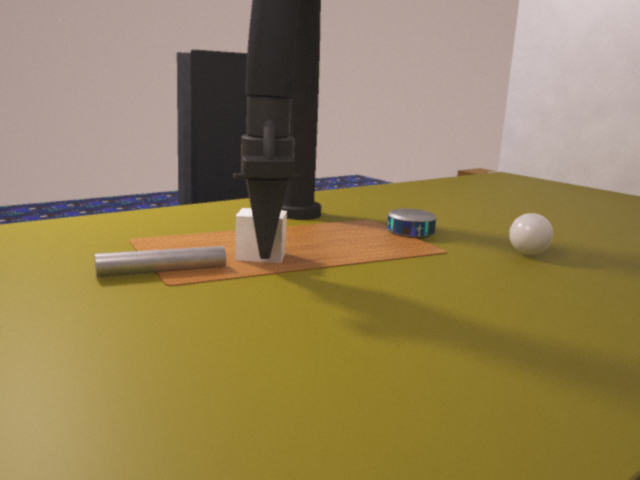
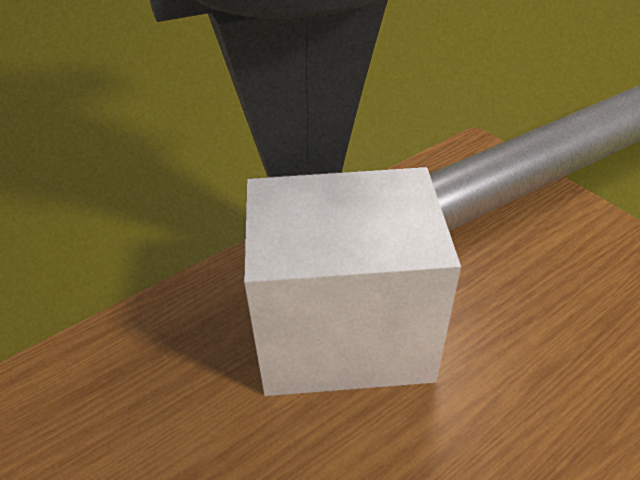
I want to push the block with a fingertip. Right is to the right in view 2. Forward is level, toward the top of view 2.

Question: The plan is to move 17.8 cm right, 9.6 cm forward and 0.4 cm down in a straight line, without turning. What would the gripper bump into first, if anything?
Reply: The steel rod
